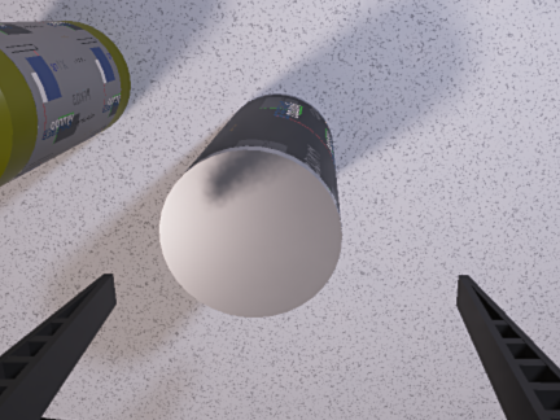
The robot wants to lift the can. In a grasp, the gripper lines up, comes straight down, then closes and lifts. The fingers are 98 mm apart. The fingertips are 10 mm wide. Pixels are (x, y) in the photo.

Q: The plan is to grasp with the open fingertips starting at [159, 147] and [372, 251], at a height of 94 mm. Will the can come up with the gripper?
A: Yes
